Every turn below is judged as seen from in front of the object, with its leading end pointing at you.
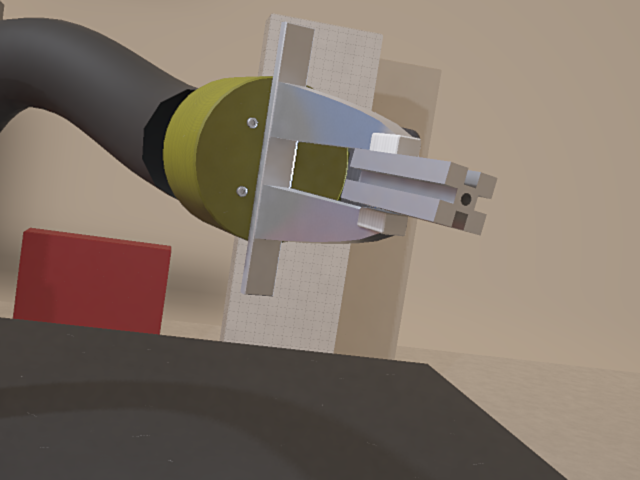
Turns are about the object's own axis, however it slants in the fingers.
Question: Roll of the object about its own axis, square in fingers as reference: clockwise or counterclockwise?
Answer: clockwise
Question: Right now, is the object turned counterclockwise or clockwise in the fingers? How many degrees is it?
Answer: clockwise, 8°
